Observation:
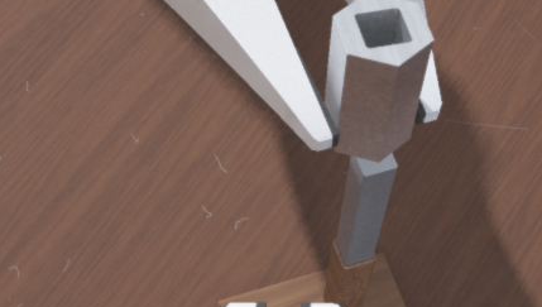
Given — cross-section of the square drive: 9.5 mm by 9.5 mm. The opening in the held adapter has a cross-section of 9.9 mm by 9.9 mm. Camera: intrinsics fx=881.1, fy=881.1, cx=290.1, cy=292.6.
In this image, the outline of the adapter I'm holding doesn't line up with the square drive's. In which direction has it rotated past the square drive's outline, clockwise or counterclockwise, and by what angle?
Clockwise, 5°.

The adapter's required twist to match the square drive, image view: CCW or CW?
CCW

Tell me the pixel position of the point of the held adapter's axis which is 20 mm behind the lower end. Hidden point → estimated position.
x=376, y=68

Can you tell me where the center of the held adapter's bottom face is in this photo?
x=366, y=128

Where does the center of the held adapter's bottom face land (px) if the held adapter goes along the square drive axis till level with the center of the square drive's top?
x=357, y=174

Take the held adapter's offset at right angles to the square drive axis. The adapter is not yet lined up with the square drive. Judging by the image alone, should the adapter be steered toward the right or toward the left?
Toward the right

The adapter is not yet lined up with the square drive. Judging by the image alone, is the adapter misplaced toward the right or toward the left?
Toward the left

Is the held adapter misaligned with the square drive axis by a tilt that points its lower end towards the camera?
Yes

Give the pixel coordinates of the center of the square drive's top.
x=374, y=157

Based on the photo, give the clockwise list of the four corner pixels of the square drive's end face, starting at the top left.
x=351, y=147, x=385, y=137, x=398, y=167, x=364, y=176

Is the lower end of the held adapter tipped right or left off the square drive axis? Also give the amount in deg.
1 deg right

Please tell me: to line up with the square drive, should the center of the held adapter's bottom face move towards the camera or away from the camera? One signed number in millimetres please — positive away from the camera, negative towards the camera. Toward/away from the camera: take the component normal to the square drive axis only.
+6.3

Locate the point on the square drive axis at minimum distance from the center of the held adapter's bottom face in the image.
x=385, y=109
